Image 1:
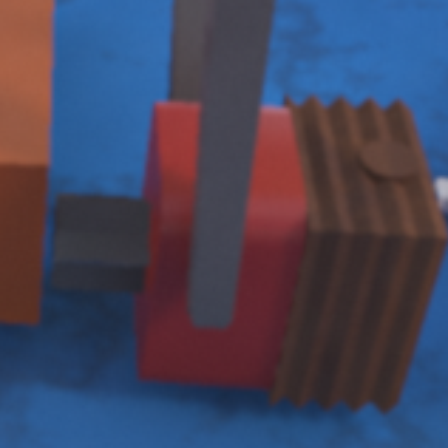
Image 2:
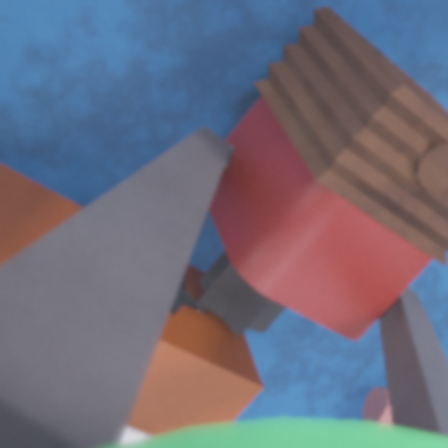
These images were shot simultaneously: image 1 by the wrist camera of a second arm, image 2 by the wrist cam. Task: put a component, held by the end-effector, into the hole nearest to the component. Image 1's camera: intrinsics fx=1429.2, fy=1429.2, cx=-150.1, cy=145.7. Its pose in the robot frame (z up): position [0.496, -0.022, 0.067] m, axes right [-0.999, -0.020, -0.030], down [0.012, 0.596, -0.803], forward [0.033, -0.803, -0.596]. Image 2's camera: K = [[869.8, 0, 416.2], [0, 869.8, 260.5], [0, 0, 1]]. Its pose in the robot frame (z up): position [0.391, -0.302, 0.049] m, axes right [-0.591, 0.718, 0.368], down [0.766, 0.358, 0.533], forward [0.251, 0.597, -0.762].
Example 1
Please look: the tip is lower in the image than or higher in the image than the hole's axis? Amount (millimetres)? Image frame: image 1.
8 mm lower

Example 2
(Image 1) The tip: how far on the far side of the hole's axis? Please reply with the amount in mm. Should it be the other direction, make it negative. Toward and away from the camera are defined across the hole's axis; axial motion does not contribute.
-12

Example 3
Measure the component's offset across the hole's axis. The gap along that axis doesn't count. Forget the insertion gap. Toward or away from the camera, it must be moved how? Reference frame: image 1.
Away from the camera
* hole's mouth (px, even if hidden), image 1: (44, 194)
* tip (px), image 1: (53, 236)
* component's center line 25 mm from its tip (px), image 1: (196, 244)
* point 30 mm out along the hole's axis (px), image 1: (208, 203)
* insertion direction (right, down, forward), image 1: [-0.99, -0.05, 0.12]
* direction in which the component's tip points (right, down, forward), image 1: [-0.99, -0.05, 0.12]
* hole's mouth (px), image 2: (164, 283)
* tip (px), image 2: (227, 310)
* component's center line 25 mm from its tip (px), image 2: (303, 223)
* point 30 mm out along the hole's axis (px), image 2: (258, 173)
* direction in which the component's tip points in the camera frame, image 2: [-0.66, 0.72, 0.19]
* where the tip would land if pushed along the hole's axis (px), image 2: (221, 316)
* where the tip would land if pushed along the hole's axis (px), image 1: (43, 235)

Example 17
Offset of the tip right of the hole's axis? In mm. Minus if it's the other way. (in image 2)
13

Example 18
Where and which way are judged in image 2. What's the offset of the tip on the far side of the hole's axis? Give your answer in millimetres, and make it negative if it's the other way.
6
